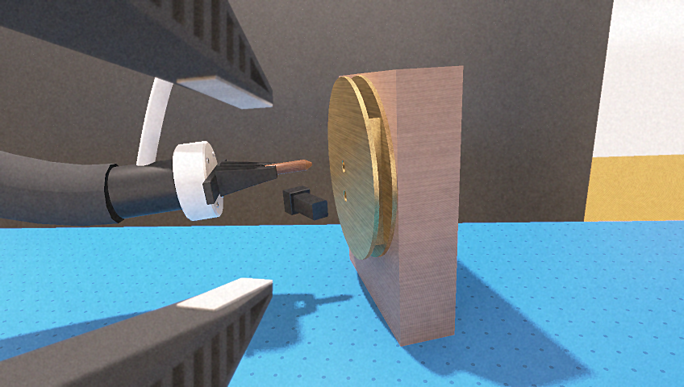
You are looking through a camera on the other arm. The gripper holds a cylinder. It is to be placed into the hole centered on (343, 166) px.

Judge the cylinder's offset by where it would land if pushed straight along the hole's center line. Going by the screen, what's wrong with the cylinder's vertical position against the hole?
It's high
